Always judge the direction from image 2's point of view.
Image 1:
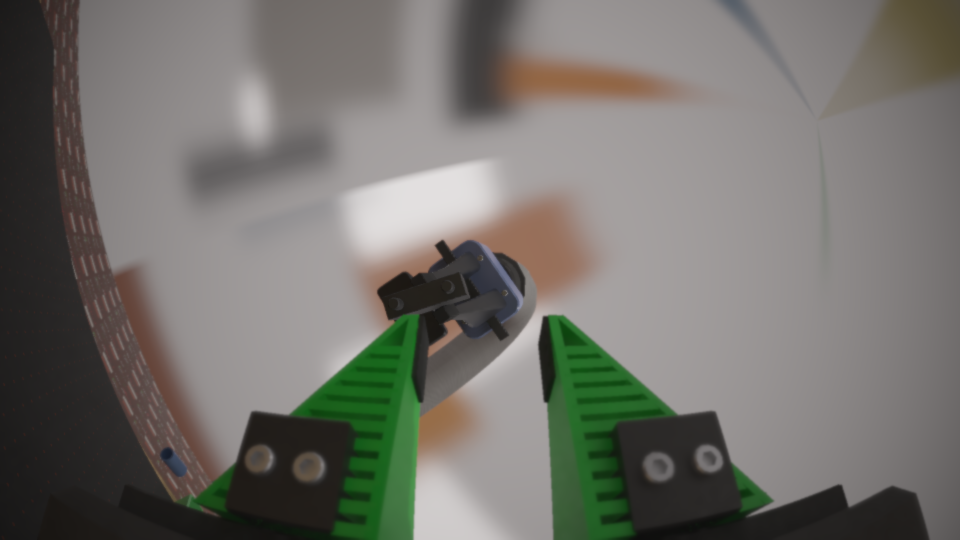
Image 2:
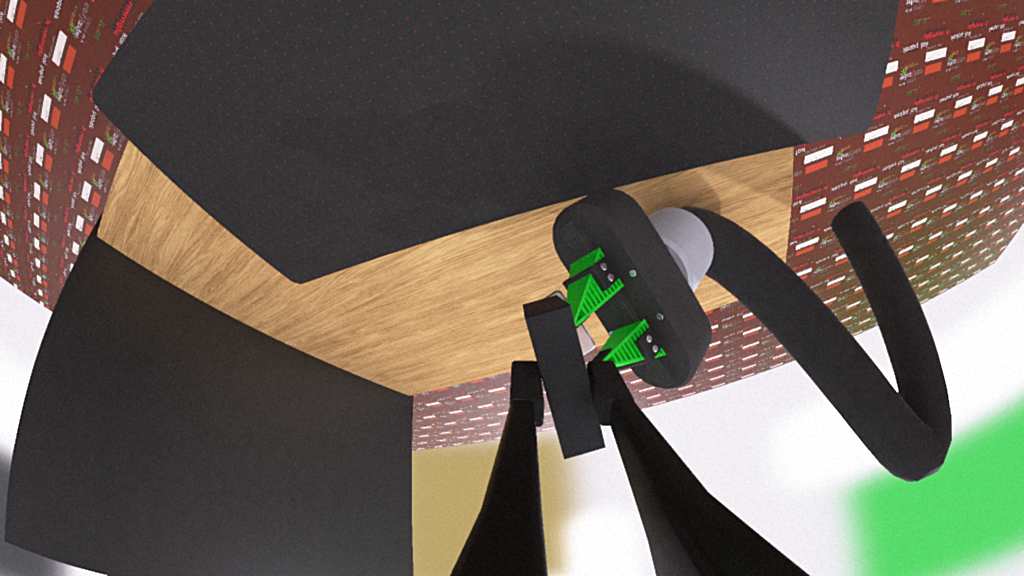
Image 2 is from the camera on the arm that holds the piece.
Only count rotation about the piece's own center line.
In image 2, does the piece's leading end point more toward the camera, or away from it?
Away
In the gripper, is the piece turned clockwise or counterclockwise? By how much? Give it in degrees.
Counterclockwise, 16°
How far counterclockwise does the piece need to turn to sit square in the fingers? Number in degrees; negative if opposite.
-16
